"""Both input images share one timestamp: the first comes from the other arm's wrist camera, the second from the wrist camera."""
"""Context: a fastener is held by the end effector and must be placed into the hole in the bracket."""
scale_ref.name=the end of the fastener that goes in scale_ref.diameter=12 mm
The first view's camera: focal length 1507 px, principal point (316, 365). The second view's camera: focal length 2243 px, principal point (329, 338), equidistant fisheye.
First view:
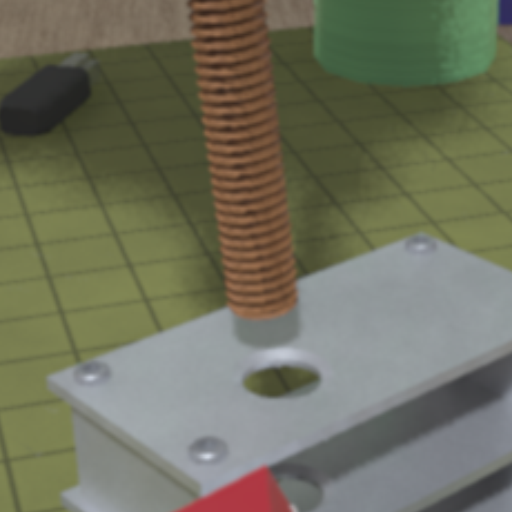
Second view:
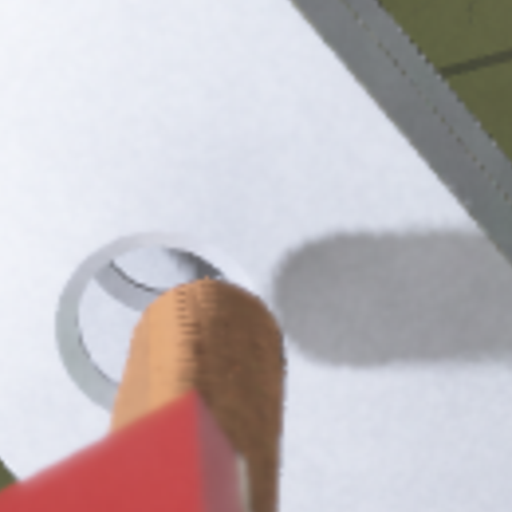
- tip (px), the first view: (263, 303)
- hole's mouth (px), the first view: (281, 372)
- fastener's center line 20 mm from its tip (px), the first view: (250, 193)
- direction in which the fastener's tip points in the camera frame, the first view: [0.09, 0.86, 0.51]
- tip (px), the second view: (208, 351)
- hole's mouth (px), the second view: (159, 330)
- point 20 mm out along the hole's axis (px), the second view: (147, 435)
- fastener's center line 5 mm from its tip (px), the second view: (205, 373)
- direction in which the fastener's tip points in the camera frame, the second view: [0.00, -0.31, 0.95]
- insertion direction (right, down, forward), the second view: [-0.03, -0.39, 0.92]
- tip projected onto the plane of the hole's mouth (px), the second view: (212, 298)
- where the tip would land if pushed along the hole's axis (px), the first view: (265, 360)
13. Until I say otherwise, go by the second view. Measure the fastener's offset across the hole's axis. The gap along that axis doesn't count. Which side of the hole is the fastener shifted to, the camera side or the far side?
The camera side, 3.1 mm.
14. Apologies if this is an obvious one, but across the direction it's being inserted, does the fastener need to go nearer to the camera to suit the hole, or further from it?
further
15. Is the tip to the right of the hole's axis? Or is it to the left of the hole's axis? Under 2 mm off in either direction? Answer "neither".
right
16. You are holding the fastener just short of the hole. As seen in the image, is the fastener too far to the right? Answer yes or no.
Yes
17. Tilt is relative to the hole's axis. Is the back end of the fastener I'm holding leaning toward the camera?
Yes.
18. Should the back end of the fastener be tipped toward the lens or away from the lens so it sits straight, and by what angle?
Away from the lens, 4.2°
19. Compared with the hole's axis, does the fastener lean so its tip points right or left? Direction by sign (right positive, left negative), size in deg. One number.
1.8
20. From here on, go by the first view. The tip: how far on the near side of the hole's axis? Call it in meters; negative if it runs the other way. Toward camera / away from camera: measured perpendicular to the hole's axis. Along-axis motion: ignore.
-0.0043
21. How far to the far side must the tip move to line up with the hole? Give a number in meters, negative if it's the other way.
-0.0043
